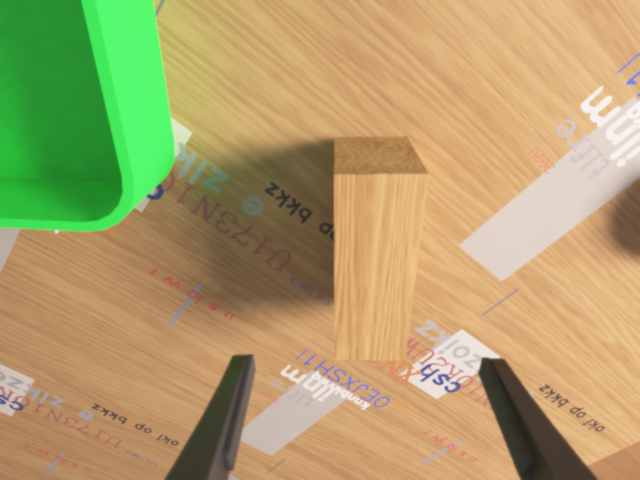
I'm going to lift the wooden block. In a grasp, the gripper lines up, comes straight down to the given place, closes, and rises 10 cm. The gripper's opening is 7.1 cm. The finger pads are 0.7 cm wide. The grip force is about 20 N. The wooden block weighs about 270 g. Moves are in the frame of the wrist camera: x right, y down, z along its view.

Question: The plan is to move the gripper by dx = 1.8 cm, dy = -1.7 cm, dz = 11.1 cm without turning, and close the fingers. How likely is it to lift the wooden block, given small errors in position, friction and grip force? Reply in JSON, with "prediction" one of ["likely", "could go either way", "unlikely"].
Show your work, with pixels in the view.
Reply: Open fingertips: (315, 276) and (433, 277)
Their height above the table: 6.7 cm
Way in: clear.
The fingers overlap it by 0.3 cm from their tips.
Width at the pads: 4.7 cm
Once gripped, the pads press on it head-on.
Weight: about 270 g
Center of mass: (370, 249), 0.1 cm horizontally from the middle of where it's gripped
The pads can hold that.
Answer: {"prediction": "likely"}
